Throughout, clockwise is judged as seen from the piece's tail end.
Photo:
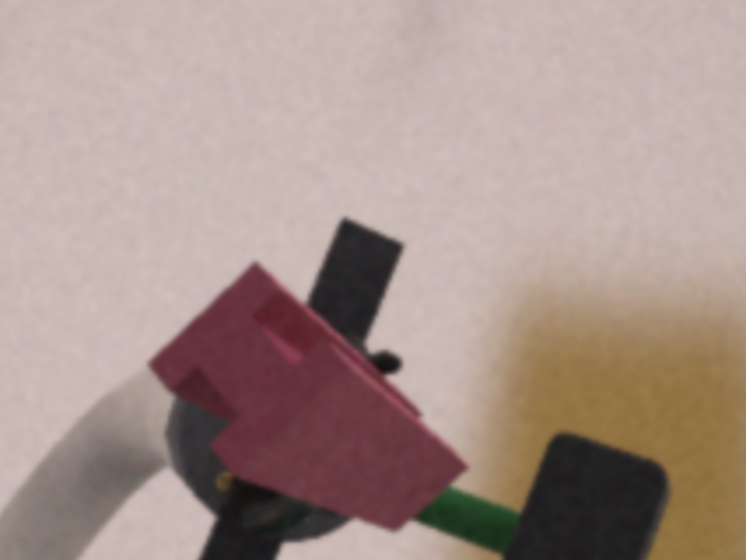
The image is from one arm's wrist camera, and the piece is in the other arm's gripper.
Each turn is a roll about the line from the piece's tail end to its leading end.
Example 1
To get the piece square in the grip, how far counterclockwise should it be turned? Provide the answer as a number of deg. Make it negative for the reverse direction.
-27
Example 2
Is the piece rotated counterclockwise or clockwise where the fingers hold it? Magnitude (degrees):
counterclockwise, 27°
